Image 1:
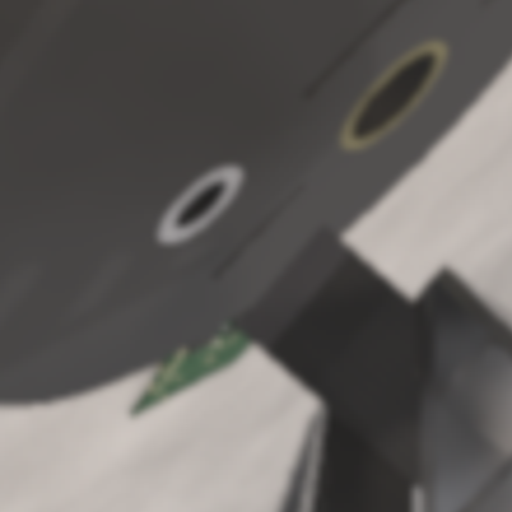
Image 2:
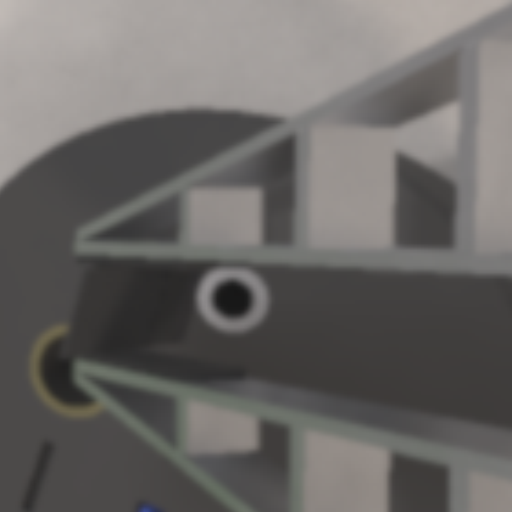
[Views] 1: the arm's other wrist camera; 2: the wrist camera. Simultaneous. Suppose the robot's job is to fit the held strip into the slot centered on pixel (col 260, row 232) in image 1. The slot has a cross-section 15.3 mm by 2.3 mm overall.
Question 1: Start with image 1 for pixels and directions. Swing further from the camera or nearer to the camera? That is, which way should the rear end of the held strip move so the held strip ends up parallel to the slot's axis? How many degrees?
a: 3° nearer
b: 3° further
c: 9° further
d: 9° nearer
d
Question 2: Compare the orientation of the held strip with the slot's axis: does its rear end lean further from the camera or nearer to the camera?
Further
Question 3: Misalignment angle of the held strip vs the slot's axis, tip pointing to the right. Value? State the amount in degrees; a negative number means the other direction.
-5
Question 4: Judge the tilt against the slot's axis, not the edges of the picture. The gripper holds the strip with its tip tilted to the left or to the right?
The tip is tilted to the left.
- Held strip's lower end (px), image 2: [192, 300]
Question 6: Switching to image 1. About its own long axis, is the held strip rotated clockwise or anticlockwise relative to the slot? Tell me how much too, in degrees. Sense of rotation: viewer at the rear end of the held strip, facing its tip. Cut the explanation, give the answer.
1° anticlockwise
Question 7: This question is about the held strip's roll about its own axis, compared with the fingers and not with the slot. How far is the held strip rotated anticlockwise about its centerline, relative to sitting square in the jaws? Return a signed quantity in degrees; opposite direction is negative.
-17
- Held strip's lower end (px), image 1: [279, 275]
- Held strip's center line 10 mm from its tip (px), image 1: [353, 339]
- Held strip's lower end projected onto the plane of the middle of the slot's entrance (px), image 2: [217, 297]
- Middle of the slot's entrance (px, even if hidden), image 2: [112, 255]
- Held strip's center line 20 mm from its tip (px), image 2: [116, 308]
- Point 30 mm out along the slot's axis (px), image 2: [29, 260]
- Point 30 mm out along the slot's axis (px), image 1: [434, 414]
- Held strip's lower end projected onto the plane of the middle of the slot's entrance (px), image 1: [212, 204]
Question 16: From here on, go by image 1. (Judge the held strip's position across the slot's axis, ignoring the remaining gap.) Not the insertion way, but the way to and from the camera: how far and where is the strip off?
19.0 mm too close to the camera
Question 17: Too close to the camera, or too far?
Too close.
